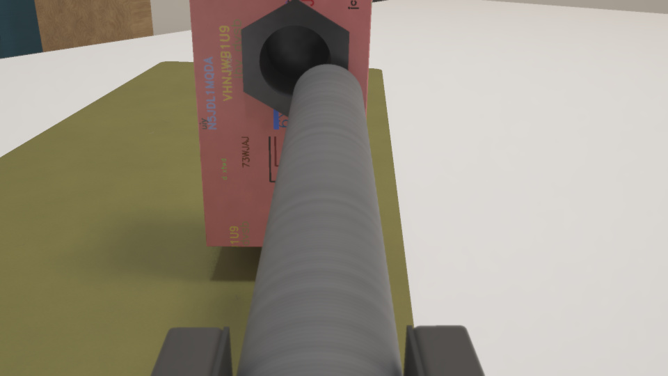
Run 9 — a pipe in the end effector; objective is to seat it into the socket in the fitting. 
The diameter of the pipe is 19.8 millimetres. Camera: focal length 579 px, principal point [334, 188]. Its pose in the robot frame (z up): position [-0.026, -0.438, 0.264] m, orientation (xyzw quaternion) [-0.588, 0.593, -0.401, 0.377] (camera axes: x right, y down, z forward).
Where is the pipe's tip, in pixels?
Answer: [327, 98]
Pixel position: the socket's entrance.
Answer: [295, 62]
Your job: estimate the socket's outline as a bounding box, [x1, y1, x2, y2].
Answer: [259, 25, 331, 97]
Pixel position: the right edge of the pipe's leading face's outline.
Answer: [362, 98]
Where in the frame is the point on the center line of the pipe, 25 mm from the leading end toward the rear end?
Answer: [326, 131]
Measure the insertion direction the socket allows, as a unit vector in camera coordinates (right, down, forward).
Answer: [-0.03, -0.39, 0.92]
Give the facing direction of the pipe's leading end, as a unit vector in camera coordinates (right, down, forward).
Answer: [0.00, -0.45, 0.89]
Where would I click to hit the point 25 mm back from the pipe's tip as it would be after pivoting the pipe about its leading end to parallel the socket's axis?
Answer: [329, 124]
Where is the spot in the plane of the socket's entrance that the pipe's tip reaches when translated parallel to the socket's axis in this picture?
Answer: [327, 94]
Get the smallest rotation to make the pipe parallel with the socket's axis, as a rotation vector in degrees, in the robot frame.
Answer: [0, 4, 1]
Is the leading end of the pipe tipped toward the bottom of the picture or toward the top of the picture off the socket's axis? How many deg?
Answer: 4° up
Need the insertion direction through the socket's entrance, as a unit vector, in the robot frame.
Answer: [1.00, 0.00, 0.00]
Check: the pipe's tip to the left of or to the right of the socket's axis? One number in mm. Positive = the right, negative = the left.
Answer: 9
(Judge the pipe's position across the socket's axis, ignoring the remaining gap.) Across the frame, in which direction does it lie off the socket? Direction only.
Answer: right
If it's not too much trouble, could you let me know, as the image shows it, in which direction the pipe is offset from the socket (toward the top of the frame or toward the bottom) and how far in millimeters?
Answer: Toward the bottom of the frame, 9 mm
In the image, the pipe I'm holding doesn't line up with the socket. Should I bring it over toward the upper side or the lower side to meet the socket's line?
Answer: upper
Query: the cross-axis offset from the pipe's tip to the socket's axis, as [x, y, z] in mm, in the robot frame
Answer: [0.0, 9.3, 9.0]
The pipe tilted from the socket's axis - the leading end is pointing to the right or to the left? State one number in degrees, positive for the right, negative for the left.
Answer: 1
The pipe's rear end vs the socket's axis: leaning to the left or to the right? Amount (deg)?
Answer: 1° left
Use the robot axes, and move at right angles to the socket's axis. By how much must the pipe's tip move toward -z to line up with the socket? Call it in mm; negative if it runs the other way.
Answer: -9
